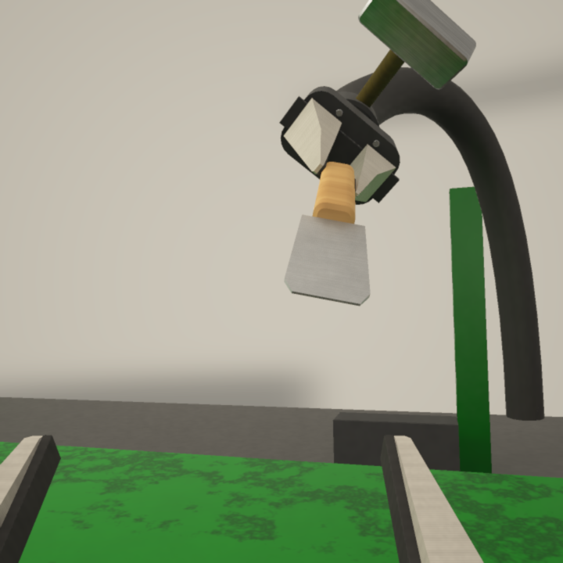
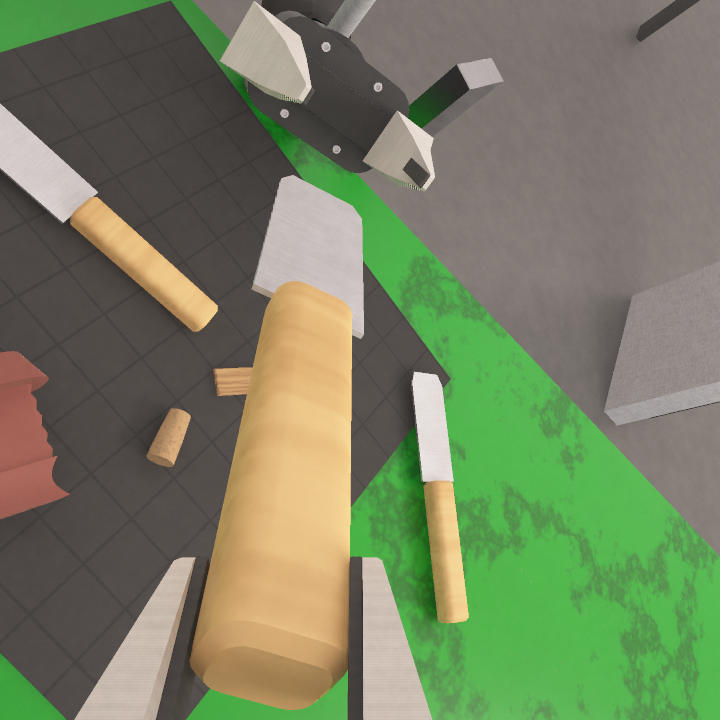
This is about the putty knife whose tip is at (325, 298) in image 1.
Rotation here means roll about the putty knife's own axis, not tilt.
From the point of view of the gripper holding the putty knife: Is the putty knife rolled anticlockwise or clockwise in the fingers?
clockwise
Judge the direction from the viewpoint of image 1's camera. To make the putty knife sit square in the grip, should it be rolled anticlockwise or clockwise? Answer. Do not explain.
clockwise
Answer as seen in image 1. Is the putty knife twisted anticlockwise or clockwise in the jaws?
anticlockwise
